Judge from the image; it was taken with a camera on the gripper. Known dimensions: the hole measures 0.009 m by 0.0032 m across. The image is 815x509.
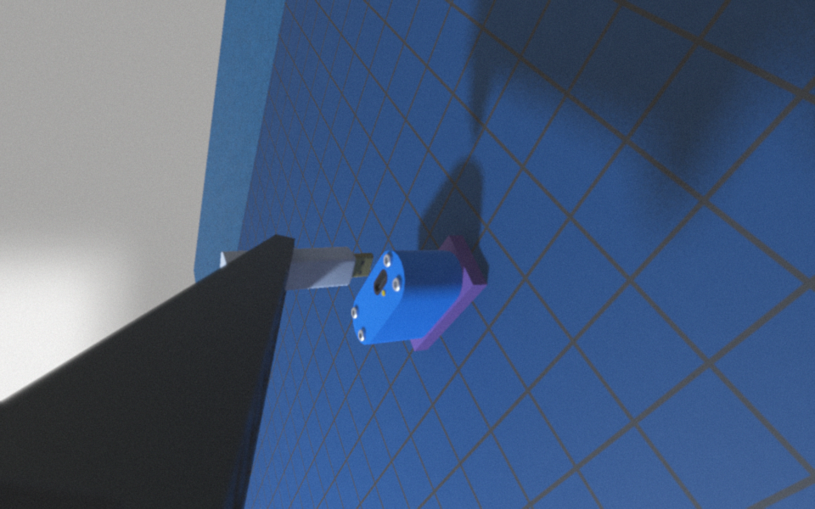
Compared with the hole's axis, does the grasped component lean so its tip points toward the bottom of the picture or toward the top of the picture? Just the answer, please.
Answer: up
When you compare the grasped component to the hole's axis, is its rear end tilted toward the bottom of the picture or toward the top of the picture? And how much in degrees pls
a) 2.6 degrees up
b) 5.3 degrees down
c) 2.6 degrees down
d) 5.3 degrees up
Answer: c
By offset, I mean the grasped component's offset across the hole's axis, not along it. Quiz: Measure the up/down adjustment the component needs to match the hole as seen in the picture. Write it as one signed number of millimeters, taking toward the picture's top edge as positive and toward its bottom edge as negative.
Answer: -6 mm
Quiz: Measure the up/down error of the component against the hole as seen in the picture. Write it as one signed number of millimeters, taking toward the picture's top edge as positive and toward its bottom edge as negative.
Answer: +6 mm
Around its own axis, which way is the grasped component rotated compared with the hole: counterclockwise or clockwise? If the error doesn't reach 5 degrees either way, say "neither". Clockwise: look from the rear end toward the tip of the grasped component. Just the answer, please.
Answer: counterclockwise
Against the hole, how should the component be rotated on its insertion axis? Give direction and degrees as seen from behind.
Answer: Clockwise 17.6°
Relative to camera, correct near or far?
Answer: Far
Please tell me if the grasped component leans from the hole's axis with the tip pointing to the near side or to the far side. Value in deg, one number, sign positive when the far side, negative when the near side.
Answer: 0.0
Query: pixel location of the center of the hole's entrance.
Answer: [380, 282]
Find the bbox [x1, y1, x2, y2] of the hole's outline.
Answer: [375, 272, 385, 291]
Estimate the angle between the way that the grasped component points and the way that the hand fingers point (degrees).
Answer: 61.8
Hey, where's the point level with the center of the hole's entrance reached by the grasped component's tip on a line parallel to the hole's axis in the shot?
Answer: [397, 264]
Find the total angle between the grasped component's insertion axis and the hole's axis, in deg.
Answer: 2.6
